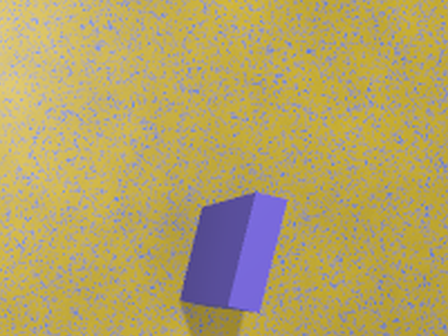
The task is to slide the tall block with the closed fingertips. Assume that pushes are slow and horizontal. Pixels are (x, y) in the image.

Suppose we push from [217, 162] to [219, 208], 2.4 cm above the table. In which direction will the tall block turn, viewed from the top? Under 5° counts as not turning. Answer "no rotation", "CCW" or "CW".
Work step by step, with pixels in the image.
In the image, it goes mostly down.
The center of mass is at [228, 255]. Projected to the push's height, it's at [221, 255].
The push's line passes through the center of mass.
Pushing down, through the center of mass, slides it with almost no turn.
Answer: no rotation
